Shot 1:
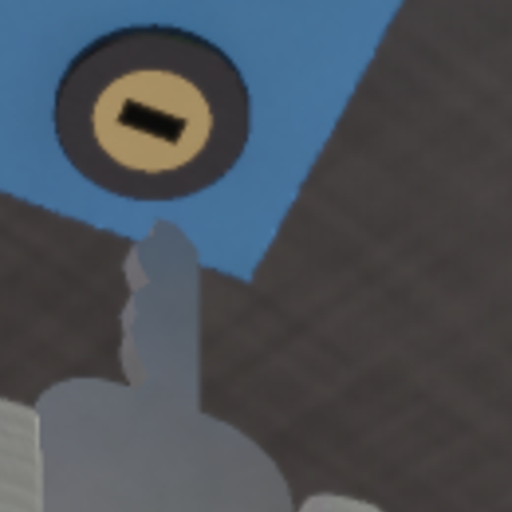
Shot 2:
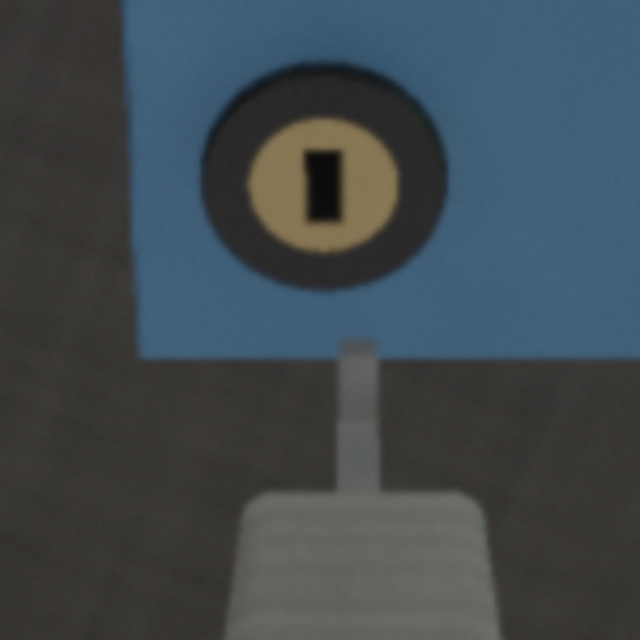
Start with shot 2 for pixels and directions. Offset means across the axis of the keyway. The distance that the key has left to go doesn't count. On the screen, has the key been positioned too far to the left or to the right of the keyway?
It has been positioned too far to the right.
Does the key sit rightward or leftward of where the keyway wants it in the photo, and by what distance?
Rightward, 3 mm
